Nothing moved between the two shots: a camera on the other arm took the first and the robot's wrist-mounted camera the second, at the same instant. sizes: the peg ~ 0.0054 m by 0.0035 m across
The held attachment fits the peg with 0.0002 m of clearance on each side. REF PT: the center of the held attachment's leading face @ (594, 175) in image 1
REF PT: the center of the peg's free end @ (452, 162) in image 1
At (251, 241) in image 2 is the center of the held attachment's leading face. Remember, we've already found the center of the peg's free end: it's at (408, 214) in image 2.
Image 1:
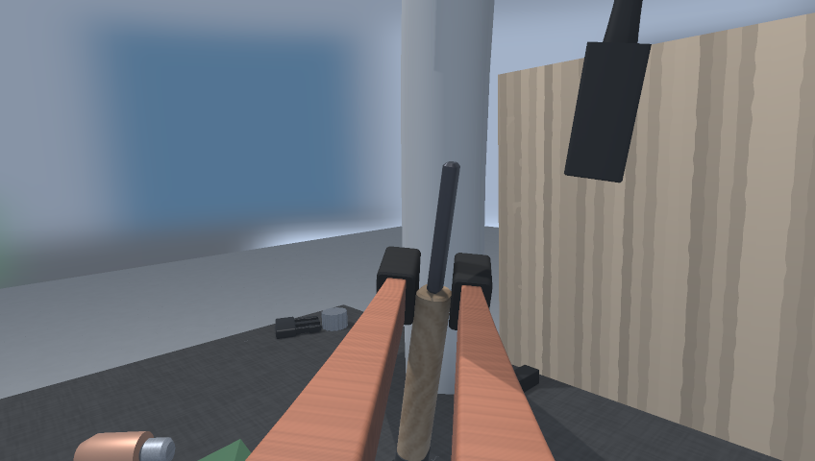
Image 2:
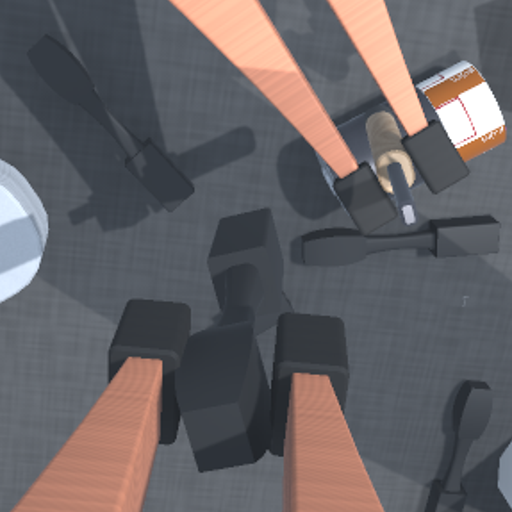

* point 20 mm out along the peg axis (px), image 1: (464, 74)
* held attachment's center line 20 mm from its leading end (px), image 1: (614, 73)
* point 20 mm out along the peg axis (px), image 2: (419, 247)
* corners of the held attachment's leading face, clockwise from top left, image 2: (218, 218), (270, 206), (284, 264), (233, 275)
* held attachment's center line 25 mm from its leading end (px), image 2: (244, 285)
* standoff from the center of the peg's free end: 2 mm
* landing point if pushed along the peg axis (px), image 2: (252, 237)
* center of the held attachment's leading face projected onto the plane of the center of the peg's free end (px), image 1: (591, 187)
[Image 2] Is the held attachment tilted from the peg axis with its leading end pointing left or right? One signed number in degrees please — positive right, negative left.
-1
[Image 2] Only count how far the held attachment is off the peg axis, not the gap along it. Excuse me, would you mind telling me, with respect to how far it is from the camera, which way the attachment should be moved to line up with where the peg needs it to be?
Nearer the camera
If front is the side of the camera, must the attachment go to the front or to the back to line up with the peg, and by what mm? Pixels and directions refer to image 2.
To the front, 4 mm.
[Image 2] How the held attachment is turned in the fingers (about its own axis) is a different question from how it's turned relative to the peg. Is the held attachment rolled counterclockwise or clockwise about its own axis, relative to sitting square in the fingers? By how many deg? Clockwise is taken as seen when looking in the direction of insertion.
19° counterclockwise
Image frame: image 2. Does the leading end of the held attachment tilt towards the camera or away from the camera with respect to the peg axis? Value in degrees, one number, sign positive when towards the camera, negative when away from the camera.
-1
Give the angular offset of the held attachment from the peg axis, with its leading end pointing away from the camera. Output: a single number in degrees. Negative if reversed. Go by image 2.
1
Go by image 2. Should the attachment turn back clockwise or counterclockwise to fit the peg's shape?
counterclockwise
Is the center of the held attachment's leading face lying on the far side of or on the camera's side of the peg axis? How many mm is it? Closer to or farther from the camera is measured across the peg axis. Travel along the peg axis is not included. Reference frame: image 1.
8 mm to the camera's side
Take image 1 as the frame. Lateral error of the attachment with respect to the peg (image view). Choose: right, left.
Right
